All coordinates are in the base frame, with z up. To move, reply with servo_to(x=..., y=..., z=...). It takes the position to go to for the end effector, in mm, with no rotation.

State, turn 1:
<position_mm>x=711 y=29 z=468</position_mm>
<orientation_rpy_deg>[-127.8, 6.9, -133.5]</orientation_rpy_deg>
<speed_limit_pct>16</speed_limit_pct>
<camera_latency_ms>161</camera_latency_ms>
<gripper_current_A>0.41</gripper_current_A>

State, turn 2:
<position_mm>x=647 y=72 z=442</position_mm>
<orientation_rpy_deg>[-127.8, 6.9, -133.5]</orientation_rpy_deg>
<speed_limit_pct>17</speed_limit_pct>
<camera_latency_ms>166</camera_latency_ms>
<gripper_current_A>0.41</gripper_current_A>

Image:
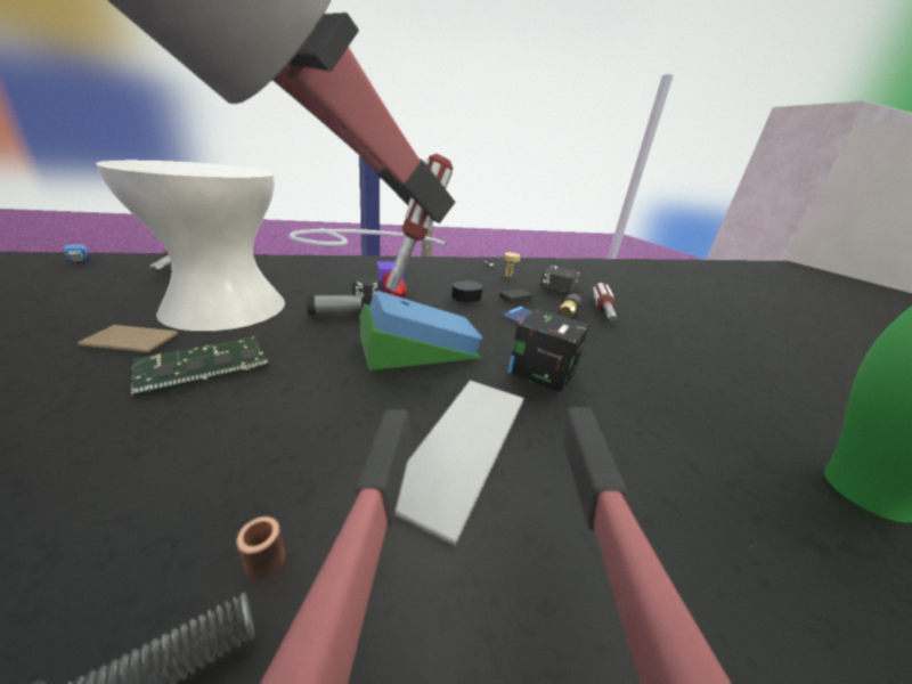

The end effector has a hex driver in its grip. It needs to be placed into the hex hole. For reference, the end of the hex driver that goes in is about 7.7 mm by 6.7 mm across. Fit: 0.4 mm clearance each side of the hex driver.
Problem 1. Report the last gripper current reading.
0.41 A
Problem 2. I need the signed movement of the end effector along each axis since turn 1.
x=-64 y=43 z=-26
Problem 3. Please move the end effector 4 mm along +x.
servo_to(x=651, y=72, z=442)
